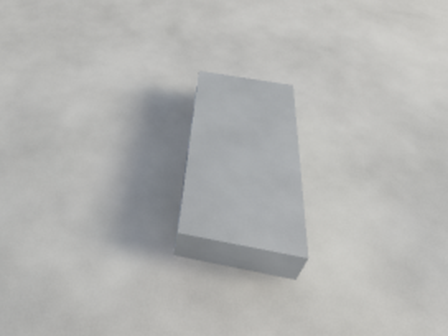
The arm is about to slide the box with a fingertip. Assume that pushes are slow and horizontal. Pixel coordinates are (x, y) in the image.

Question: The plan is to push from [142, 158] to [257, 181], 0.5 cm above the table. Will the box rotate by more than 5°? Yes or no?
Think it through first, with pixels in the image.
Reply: In the image, it goes mostly right.
The center of mass is at [240, 159]. Projected to the push's height, it's at [238, 166].
The push's line passes below the center of mass.
Pushing right, below the center of mass, turns it counterclockwise.
Answer: Yes
